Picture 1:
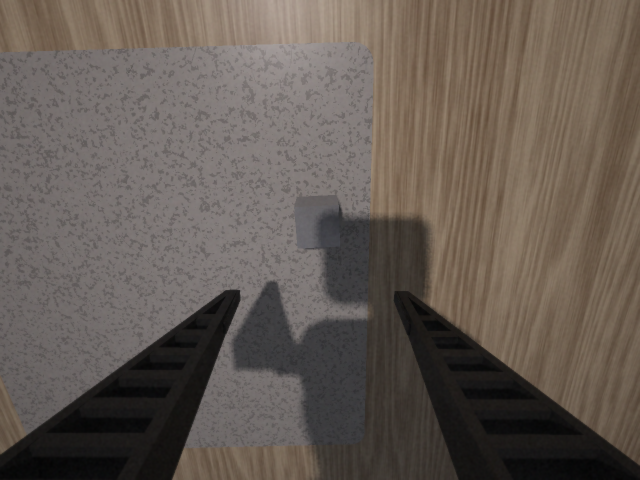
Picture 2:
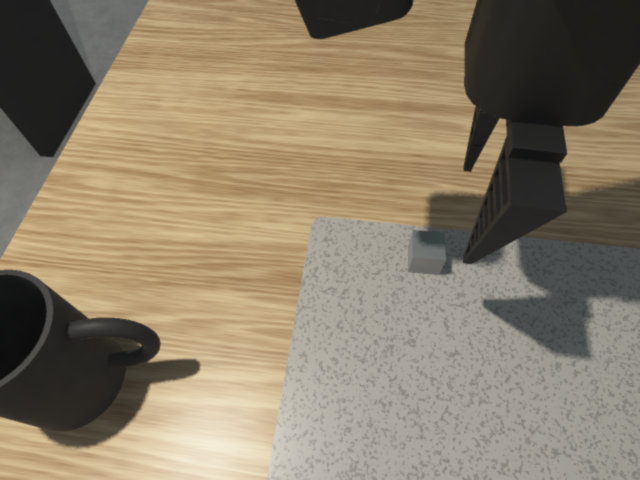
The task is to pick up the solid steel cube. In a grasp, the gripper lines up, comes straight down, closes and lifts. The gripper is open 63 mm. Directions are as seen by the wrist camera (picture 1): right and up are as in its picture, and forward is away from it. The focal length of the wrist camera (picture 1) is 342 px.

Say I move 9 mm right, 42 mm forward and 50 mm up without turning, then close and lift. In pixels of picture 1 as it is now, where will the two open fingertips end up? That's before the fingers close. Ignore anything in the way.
[275, 189] and [393, 190]

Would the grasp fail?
Yes.

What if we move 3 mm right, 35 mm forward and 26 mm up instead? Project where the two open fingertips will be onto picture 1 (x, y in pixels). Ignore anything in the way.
[262, 233] and [385, 234]

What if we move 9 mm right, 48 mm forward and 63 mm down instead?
[277, 395] and [391, 396]

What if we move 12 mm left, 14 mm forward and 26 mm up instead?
[219, 231] and [359, 232]
